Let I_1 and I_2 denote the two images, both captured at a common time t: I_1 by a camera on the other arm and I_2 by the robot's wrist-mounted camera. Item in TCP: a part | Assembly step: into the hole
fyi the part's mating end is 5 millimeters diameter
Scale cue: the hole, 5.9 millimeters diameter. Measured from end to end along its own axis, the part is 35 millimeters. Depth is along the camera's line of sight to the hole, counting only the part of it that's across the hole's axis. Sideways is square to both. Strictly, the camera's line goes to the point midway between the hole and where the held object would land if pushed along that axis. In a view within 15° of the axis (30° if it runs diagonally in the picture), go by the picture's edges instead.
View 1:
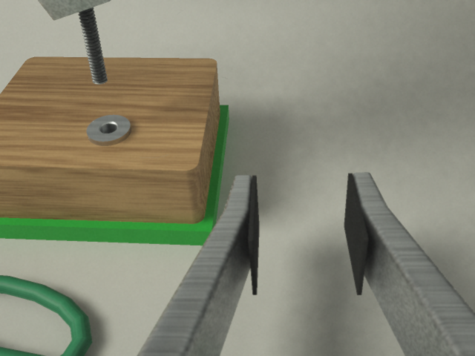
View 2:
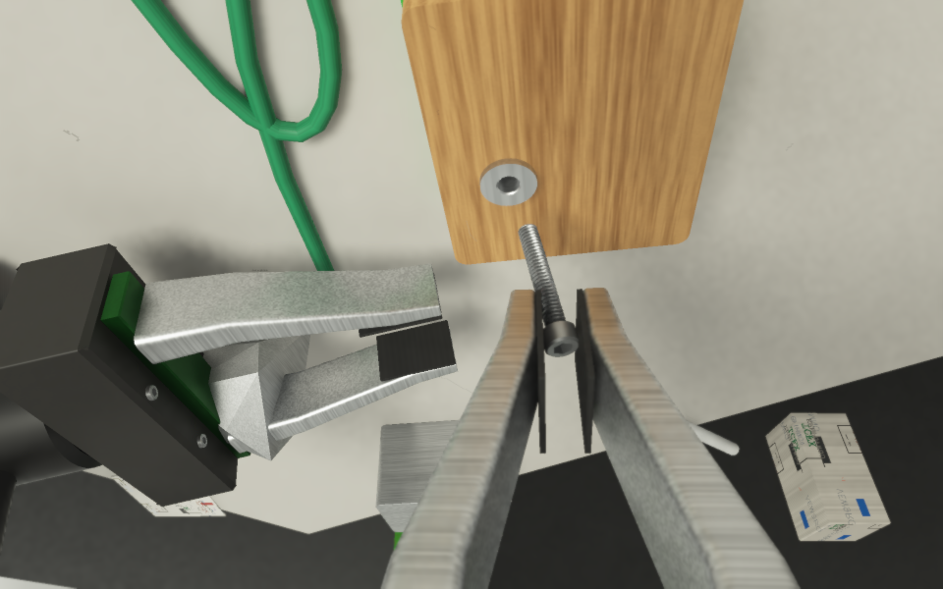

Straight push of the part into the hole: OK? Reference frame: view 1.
No. Swing the part's back end 4 deg left and 7 deg to the near side, pivoting on its tip. Shift the part 1.5 mm left and 3.4 mm to the near side. Then push it straight in.
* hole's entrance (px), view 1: (108, 127)
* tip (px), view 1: (100, 81)
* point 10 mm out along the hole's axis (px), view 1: (101, 103)
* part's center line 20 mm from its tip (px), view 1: (87, 20)
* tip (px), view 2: (527, 230)
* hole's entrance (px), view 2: (508, 185)
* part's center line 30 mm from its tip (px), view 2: (557, 329)
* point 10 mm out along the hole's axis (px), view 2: (510, 213)
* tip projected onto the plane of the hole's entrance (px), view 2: (522, 184)
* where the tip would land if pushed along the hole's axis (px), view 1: (111, 121)
